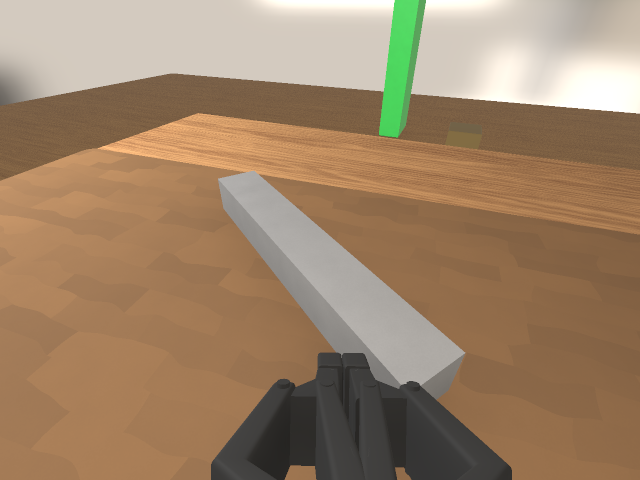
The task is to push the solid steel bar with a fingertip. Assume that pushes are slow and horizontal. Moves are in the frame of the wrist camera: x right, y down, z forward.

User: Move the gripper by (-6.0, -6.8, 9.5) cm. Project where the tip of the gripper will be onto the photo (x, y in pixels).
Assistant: (253, 234)

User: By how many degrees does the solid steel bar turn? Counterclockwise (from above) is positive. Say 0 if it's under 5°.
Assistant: 0
